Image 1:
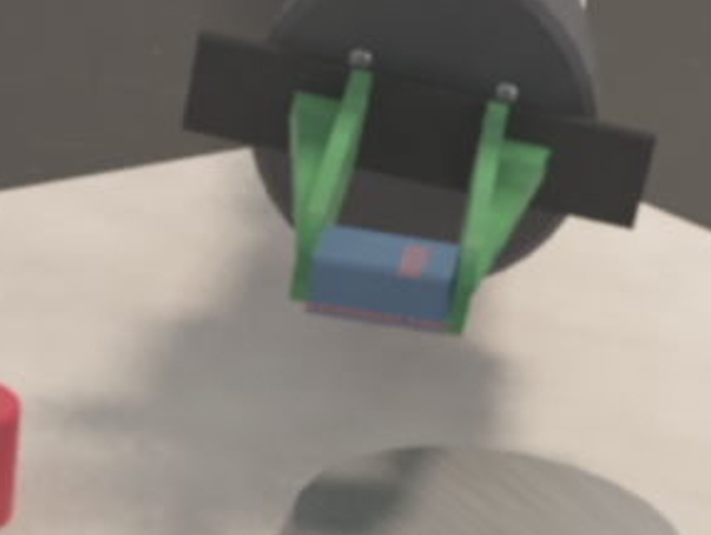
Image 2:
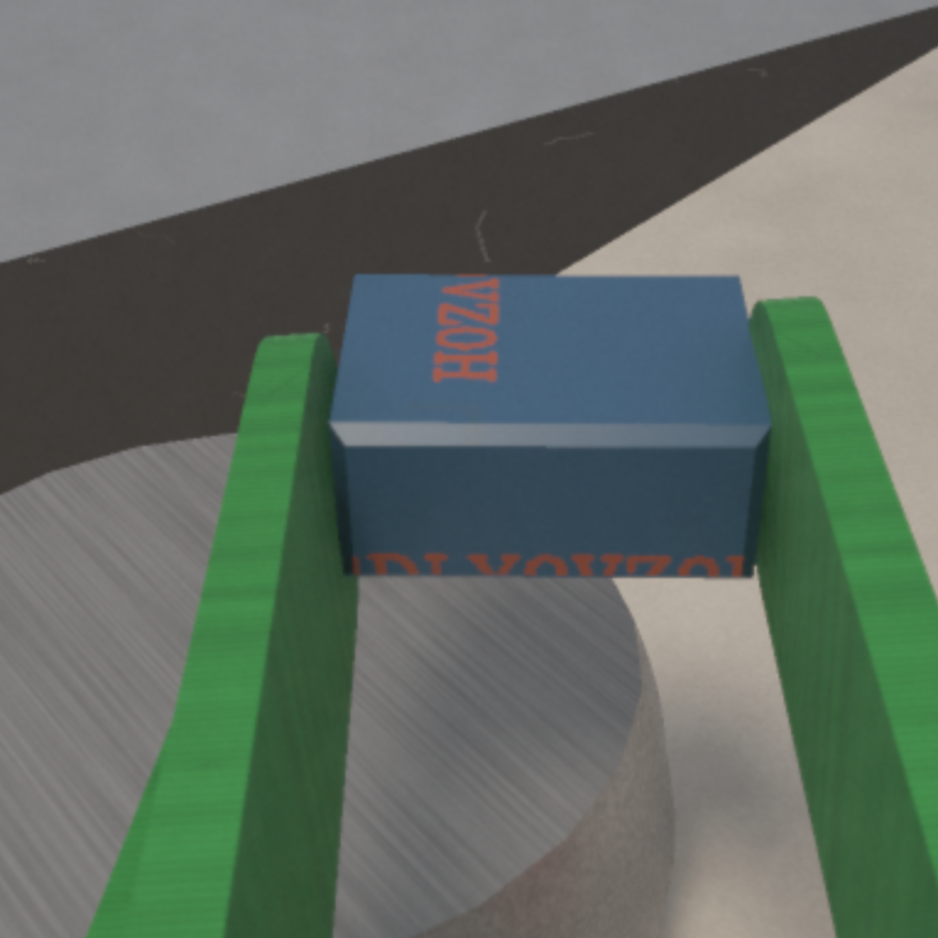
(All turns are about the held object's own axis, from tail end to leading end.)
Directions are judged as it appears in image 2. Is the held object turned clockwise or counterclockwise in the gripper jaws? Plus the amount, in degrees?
4° clockwise

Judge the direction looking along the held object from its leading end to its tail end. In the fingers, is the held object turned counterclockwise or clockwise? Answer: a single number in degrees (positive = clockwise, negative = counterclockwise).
-4

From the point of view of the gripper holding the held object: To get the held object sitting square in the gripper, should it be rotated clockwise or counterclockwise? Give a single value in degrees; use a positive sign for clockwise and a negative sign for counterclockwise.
-4

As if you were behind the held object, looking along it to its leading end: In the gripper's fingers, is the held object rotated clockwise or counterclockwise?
clockwise
